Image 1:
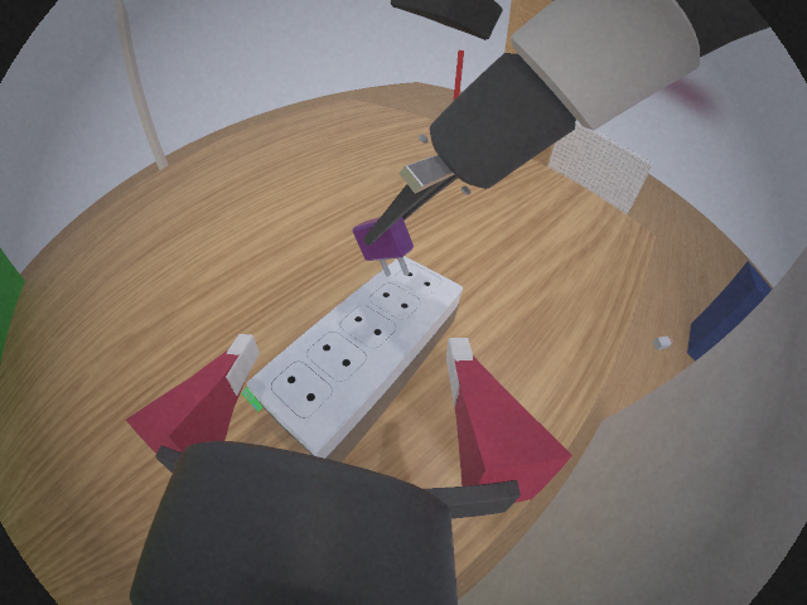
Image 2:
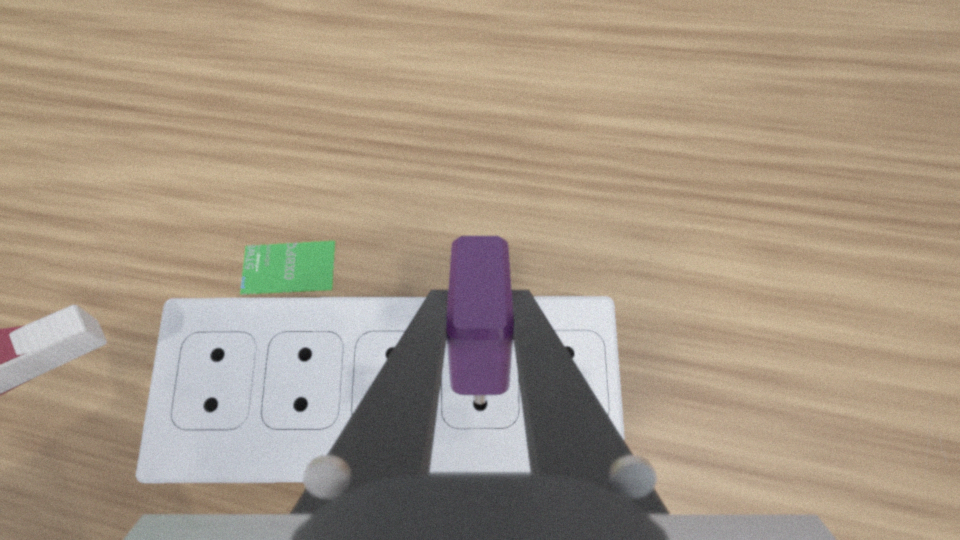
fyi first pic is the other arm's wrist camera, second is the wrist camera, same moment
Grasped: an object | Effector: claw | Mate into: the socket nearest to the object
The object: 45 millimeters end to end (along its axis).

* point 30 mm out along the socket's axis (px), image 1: x=398, y=272
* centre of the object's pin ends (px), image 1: x=397, y=275
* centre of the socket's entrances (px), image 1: x=395, y=300
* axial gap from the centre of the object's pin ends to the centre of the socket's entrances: 27 mm
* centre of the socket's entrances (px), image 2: x=480, y=378
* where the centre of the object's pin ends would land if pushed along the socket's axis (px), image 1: x=394, y=300
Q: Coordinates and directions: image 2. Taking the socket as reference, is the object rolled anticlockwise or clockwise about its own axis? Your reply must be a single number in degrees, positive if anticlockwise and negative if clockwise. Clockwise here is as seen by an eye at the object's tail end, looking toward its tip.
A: 0
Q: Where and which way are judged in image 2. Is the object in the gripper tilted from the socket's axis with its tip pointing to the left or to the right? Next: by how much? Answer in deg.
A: 0°
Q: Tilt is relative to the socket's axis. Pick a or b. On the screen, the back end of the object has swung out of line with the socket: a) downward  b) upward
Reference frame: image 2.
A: b
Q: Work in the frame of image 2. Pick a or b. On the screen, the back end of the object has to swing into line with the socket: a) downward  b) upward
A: a
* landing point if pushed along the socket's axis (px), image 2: x=480, y=377
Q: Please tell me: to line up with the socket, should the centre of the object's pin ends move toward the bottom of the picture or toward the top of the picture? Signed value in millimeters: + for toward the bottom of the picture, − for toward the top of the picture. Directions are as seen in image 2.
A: 0
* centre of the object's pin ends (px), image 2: x=479, y=374
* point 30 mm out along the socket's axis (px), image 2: x=479, y=374
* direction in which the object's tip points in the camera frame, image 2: [0.00, 0.74, 0.68]
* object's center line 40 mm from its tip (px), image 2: x=479, y=289
